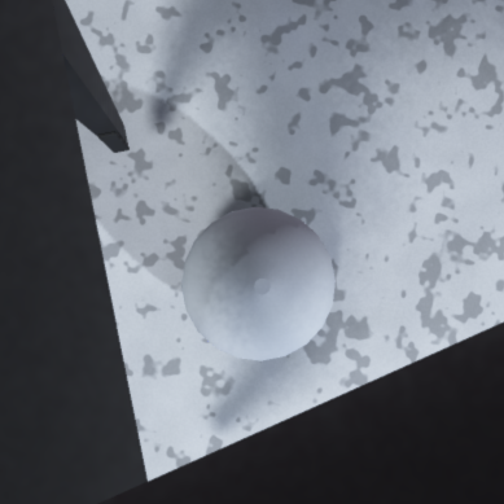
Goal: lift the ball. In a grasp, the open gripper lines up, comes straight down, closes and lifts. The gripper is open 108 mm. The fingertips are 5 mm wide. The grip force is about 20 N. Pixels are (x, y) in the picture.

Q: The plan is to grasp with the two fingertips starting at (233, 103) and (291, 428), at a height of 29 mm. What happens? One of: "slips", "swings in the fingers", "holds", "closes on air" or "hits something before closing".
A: holds
